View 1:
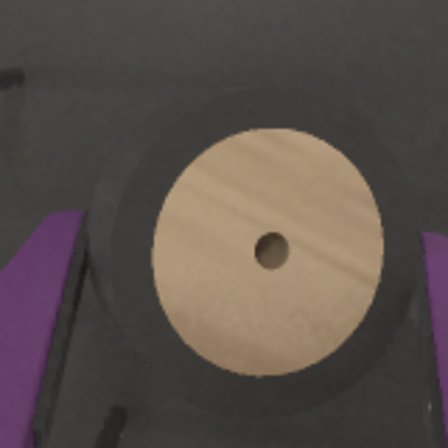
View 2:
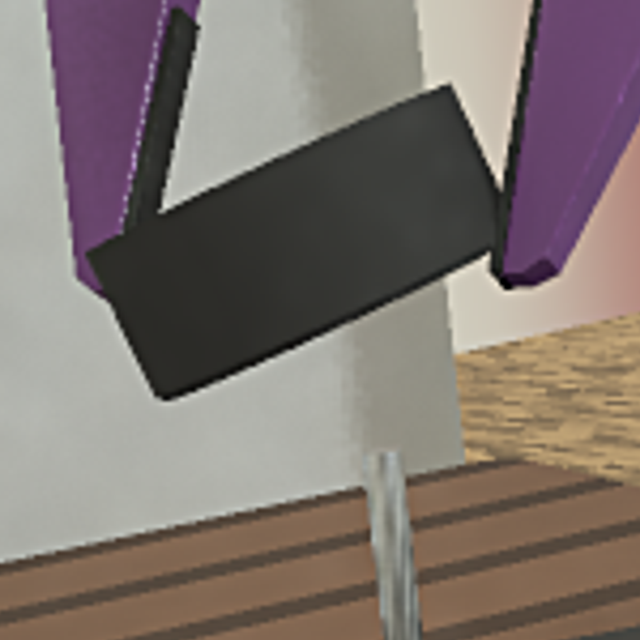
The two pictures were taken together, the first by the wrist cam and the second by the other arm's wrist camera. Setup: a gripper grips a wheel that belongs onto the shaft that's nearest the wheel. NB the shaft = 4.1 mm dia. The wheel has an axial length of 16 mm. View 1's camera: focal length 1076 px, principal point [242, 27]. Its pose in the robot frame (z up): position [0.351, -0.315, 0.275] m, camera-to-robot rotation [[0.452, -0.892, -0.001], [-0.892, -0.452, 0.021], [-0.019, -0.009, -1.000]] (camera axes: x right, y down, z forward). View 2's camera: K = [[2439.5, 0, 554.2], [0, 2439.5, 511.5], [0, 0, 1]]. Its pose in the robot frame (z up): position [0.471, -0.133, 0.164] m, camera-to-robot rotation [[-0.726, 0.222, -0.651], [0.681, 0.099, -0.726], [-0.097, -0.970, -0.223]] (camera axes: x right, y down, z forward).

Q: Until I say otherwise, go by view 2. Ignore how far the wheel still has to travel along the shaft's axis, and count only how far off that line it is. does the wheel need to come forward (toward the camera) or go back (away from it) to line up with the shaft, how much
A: back, 2.7 mm
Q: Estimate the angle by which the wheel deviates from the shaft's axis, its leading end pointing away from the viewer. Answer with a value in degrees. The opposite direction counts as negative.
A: -5.7
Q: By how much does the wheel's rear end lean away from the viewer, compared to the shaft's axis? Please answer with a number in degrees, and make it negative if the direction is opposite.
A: 5.7
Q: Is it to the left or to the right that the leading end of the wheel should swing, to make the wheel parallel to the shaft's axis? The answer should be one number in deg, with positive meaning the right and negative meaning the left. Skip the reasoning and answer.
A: -18.7
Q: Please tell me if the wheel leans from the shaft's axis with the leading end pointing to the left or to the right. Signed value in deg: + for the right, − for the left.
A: 18.7
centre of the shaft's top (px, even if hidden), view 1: [226, 241]
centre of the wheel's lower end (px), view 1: [231, 234]
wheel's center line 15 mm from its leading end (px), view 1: [269, 249]
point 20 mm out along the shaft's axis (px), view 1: [220, 271]
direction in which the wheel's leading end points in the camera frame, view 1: [-0.31, 0.06, 0.95]
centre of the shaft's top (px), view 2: [381, 450]
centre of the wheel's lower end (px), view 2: [340, 319]
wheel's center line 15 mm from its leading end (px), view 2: [273, 179]
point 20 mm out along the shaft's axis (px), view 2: [358, 252]
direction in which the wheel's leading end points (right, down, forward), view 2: [0.42, 0.90, 0.14]
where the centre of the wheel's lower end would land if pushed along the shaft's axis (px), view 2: [356, 458]
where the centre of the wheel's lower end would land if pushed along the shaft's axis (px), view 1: [234, 217]
